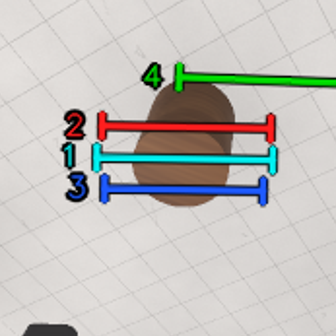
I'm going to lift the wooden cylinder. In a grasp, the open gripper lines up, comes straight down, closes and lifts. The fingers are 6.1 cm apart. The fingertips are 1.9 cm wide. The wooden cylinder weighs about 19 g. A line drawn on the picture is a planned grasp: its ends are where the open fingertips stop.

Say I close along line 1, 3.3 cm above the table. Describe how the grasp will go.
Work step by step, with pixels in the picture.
Open fingertips: (96, 157) and (272, 160)
Way in: clear.
The fingers overlap it by 0.5 cm from their tips.
Width at the pads: 3.2 cm
Once gripped, the pads press on it head-on.
Weight: about 19 g
Center of mass: (187, 141), 0.1 cm horizontally from the middle of where it's gripped
The pads can hold that.
Answer: It's held firmly, and lifts cleanly.
